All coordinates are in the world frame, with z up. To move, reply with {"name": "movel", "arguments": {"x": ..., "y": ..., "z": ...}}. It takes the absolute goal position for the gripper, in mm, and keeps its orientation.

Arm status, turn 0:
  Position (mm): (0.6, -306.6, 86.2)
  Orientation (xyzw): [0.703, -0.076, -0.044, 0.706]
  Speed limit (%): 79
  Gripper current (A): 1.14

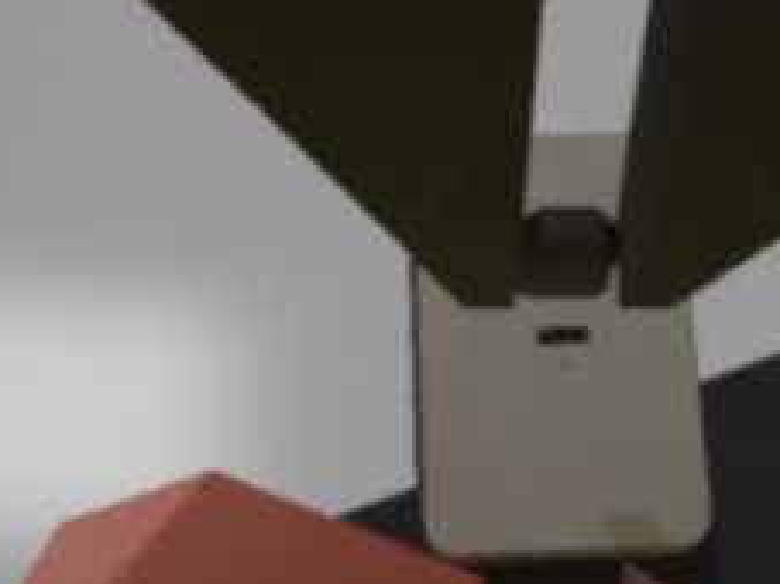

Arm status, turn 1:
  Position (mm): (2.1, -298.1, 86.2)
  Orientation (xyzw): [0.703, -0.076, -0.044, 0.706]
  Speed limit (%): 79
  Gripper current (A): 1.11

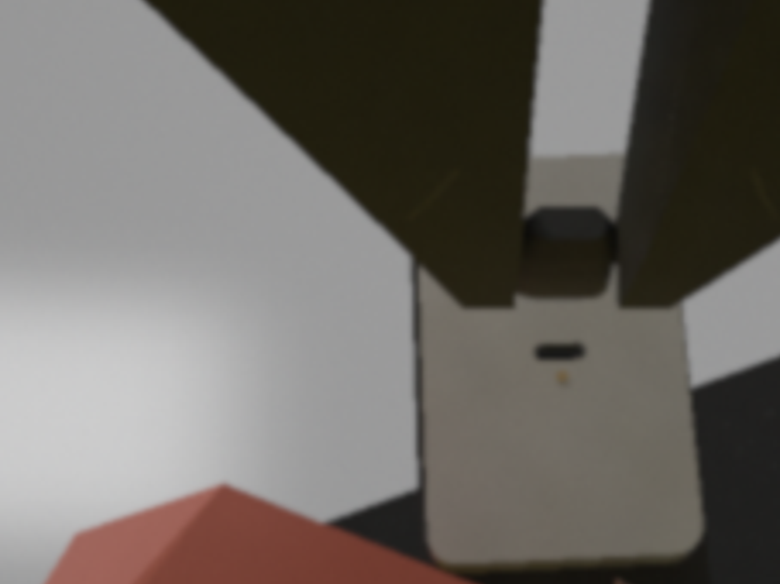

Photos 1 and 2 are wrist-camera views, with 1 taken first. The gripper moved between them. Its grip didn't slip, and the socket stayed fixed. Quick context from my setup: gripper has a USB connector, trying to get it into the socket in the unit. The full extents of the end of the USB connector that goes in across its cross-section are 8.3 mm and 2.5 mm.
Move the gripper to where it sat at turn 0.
{"name": "movel", "arguments": {"x": 0.6, "y": -306.6, "z": 86.2}}

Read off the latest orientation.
[0.703, -0.076, -0.044, 0.706]

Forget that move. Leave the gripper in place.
{"name": "movel", "arguments": {"x": 2.1, "y": -298.1, "z": 86.2}}
